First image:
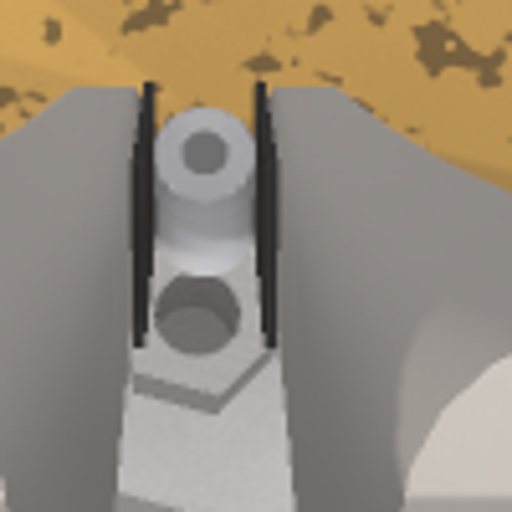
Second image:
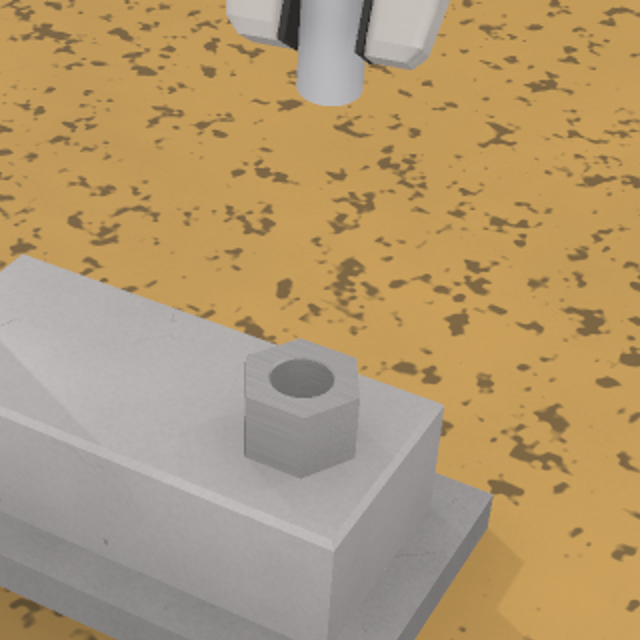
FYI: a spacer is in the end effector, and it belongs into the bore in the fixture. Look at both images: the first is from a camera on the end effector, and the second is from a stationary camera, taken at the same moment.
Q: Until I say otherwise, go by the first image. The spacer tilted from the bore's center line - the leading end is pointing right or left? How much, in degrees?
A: 2° right
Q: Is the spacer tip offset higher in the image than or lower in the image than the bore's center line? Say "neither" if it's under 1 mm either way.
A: Lower
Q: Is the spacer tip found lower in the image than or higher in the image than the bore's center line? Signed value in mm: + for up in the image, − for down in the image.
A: -3.1
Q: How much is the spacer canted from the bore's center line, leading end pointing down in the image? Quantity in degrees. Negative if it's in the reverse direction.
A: 8
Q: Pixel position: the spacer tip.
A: [204, 232]
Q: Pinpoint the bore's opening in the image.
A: [197, 312]
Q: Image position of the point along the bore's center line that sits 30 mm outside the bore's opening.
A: [209, 237]
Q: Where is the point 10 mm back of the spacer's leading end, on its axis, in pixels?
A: [204, 183]
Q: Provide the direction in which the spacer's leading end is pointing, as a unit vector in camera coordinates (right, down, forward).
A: [0.00, 0.43, 0.90]
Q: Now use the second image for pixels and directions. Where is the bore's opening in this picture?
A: [301, 376]
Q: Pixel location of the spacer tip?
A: [329, 86]
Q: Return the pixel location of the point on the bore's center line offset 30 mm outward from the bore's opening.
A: [311, 190]
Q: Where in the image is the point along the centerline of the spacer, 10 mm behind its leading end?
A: [335, 13]
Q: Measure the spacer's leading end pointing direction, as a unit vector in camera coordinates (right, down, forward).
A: [-0.04, 0.64, 0.76]
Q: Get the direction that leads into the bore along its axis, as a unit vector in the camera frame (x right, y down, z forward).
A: [-0.03, 0.74, 0.67]
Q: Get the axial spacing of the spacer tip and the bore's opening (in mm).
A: 42.9
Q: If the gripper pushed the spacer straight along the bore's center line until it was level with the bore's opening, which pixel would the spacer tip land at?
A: [313, 365]
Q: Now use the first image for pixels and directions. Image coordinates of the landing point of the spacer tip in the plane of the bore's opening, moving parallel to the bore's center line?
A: [188, 341]
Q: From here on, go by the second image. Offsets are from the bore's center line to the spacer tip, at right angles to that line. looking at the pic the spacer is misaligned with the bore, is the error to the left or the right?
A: to the right
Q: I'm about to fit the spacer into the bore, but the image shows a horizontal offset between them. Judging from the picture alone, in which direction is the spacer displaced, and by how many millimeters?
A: Right, 1.6 mm.
